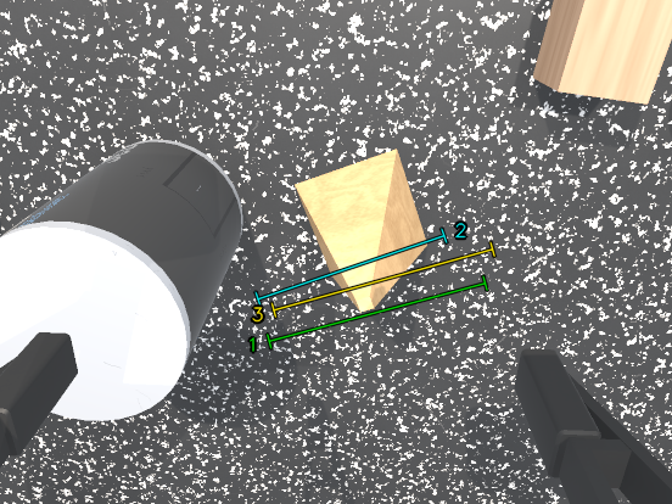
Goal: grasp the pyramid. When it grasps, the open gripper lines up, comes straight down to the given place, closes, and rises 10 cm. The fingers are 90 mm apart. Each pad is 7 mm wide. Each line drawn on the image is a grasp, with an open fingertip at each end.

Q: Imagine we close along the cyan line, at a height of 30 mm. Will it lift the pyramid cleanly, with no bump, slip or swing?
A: Yes
